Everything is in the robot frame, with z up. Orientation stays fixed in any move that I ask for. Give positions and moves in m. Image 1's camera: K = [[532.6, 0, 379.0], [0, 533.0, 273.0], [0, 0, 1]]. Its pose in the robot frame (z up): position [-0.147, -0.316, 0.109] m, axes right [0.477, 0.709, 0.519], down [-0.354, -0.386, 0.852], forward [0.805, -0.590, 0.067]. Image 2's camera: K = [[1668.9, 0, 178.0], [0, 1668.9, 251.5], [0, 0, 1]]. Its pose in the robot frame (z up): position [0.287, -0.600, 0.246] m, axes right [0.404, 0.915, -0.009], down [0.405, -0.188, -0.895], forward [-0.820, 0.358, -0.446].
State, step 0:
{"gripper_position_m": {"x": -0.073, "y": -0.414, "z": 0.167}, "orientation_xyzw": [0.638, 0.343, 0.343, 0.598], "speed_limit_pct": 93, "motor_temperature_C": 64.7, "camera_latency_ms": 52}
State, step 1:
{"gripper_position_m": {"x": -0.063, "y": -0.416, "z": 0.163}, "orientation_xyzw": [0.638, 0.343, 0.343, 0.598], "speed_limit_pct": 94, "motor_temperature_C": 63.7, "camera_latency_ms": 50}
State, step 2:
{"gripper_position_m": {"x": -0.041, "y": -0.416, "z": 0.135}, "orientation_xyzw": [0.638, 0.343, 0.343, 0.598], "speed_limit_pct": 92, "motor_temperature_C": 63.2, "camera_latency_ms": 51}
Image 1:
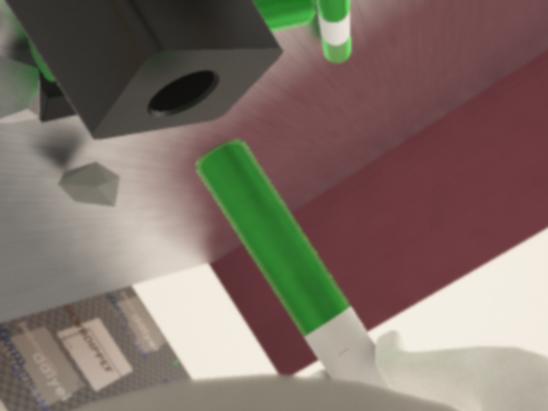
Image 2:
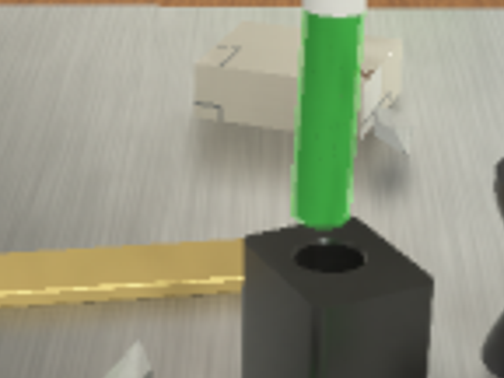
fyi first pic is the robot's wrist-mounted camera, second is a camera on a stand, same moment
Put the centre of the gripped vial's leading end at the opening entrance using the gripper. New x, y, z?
{"x": -0.047, "y": -0.410, "z": 0.121}
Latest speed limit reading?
92%
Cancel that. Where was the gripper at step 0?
{"x": -0.073, "y": -0.414, "z": 0.167}
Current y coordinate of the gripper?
-0.416 m
